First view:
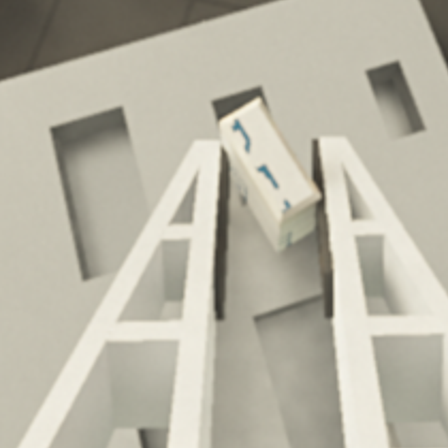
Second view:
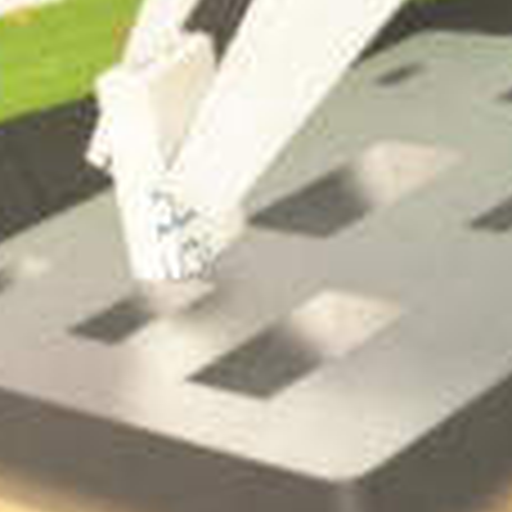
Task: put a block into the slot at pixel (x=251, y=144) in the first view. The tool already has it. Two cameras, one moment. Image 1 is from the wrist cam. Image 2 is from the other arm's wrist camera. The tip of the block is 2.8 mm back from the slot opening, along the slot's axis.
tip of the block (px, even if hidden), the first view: [268, 197]
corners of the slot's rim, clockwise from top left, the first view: [210, 100], [261, 85], [295, 189], [241, 206]
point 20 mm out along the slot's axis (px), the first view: [249, 111]
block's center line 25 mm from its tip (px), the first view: [269, 162]
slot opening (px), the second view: [141, 308]
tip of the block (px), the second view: [192, 258]
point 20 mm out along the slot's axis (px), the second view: [112, 161]
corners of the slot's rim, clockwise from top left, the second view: [61, 332], [167, 274], [219, 285], [113, 345]
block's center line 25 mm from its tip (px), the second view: [157, 74]
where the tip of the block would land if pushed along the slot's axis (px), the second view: [196, 278]
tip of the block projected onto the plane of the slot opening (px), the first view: [268, 201]
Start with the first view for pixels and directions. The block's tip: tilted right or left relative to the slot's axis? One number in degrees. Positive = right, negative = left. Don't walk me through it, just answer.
0
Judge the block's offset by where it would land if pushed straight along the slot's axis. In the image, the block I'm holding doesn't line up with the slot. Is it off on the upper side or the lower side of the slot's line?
lower
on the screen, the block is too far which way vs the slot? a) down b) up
a
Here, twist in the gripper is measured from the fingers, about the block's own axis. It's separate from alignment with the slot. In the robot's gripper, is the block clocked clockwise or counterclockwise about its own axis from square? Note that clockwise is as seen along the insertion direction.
counterclockwise
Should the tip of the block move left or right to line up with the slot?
left
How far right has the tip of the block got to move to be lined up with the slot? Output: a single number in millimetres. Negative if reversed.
-2.8
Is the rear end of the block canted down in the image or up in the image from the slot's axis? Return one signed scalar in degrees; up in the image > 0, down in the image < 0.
0
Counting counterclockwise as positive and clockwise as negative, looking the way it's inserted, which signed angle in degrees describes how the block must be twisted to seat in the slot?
-14°
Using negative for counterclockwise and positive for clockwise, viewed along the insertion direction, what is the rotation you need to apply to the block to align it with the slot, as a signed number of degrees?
+14°
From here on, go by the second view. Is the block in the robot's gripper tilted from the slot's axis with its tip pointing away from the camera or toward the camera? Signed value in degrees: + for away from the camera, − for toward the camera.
0
